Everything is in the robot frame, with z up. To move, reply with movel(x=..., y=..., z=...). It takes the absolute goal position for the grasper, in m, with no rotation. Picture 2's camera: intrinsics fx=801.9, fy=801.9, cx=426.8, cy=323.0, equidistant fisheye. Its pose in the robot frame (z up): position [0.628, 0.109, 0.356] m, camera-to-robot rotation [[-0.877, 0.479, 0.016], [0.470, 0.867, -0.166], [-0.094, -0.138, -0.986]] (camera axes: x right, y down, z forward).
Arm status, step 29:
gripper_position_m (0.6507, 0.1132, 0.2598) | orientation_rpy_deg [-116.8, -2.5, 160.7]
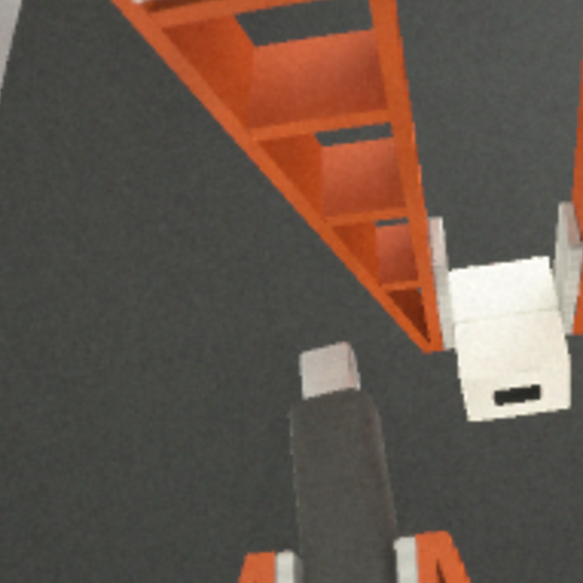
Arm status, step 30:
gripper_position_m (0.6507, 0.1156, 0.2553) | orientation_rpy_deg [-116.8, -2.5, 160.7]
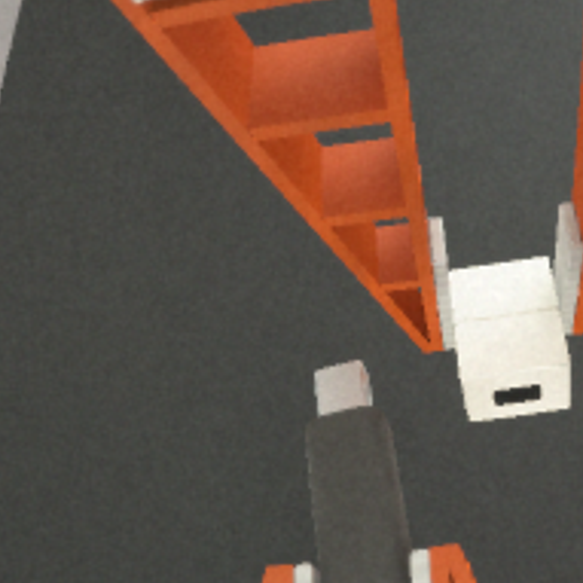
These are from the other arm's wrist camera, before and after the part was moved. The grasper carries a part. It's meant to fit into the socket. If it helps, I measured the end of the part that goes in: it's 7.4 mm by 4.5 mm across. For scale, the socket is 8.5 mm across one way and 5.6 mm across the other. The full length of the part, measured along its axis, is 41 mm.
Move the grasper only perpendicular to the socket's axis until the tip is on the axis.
movel(x=0.6300, y=0.1343, z=0.2349)

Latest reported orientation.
[-116.8, -2.5, 160.7]

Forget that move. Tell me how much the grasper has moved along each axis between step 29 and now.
(0.0000, 0.0024, -0.0045)
